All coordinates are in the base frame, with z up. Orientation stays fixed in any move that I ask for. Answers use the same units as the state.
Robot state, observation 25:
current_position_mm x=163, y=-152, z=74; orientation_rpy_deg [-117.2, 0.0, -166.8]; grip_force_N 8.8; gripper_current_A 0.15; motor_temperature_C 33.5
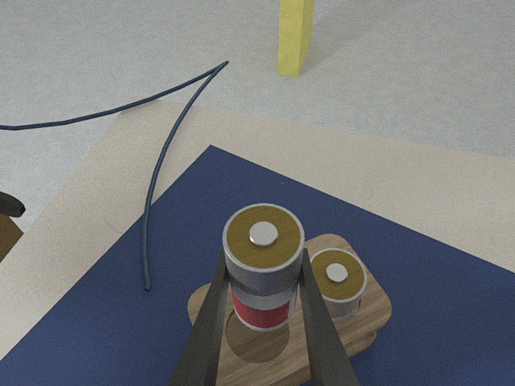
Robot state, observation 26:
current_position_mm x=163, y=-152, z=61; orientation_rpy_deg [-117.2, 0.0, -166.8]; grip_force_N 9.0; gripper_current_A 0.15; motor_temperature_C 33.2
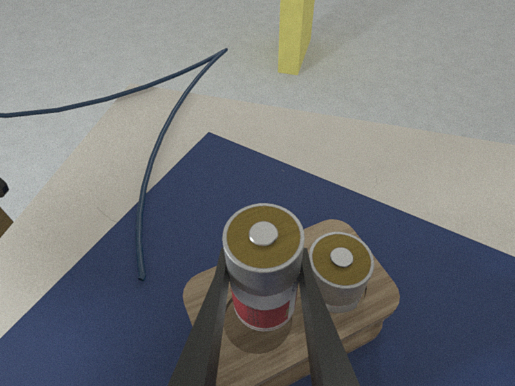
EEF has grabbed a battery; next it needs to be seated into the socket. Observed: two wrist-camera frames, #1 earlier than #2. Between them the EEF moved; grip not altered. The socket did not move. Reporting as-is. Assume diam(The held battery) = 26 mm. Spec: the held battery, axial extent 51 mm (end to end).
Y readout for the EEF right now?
-152
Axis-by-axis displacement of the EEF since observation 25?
x=0, y=0, z=-13
